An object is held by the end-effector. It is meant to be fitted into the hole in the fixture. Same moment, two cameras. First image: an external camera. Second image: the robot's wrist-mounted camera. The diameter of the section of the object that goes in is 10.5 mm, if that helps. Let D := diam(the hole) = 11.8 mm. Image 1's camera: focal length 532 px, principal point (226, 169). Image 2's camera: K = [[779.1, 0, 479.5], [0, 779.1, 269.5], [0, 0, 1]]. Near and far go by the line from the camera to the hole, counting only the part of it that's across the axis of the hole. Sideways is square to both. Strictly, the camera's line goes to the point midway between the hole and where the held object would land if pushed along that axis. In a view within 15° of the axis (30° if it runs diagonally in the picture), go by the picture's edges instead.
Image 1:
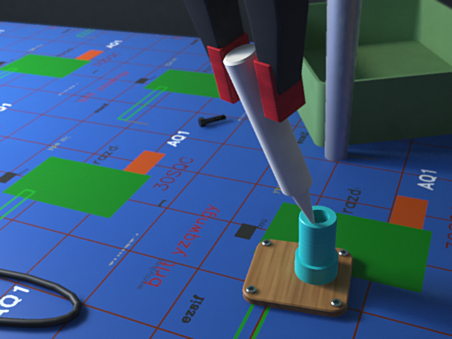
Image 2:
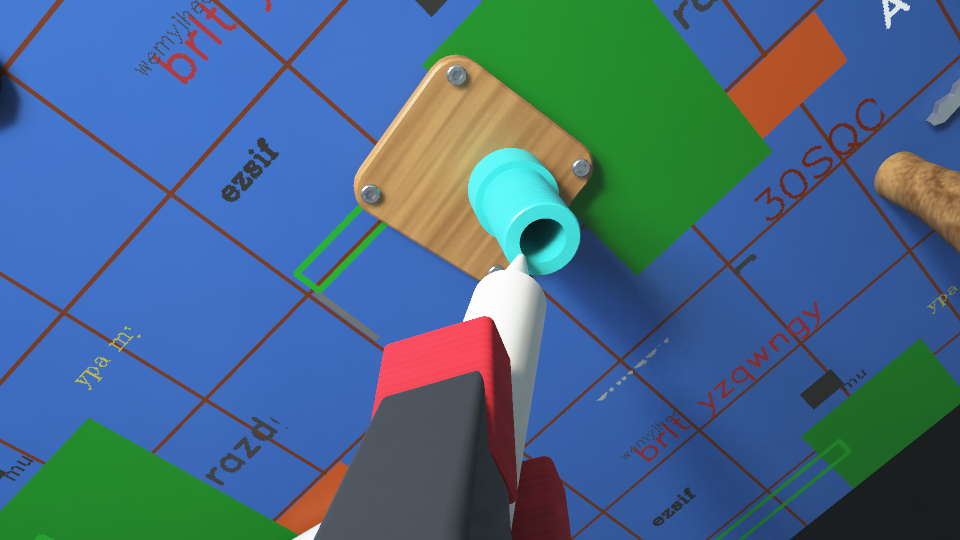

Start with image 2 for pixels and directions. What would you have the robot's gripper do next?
Tilt the object's rear end 15.1 degrees right and 12.7 degrees away from the camera, pivoting on its leading end. Move the object 0.007 m right and 0.001 m toward the camera. Then slide it straight in.
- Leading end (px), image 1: (312, 222)
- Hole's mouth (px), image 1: (318, 216)
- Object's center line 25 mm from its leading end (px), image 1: (297, 187)
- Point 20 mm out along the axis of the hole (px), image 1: (319, 184)
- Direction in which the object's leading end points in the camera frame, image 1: [0.38, 0.74, 0.55]
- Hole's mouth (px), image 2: (542, 240)
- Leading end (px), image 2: (521, 257)
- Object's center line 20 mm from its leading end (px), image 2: (512, 291)
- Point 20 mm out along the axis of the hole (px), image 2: (566, 276)
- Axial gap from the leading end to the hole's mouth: 0.001 m
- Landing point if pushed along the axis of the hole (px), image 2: (520, 256)
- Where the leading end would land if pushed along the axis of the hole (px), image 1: (312, 223)
